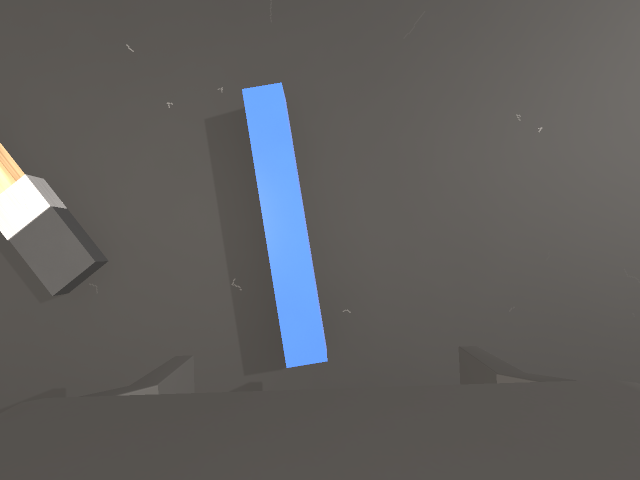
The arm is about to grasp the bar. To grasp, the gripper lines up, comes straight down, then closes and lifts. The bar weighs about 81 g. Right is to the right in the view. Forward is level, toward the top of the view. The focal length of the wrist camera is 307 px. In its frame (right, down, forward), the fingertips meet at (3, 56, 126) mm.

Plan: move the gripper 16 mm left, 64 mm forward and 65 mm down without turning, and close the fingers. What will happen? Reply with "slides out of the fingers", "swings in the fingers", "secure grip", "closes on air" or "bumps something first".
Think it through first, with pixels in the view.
Open fingertips: (212, 232) and (385, 226)
Their height above the table: 11 mm
Way in: clear.
The fingers overlap it by 11 mm from their tips.
Width at the pads: 25 mm
Once gripped, the pads press on it head-on.
Weight: about 81 g
Center of mass: (286, 224), 3 mm horizontally from the middle of where it's gripped
The pads can hold that.
Answer: secure grip

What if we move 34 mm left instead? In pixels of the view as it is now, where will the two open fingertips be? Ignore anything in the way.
(112, 379) and (377, 371)

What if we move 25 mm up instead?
(162, 412) and (494, 402)
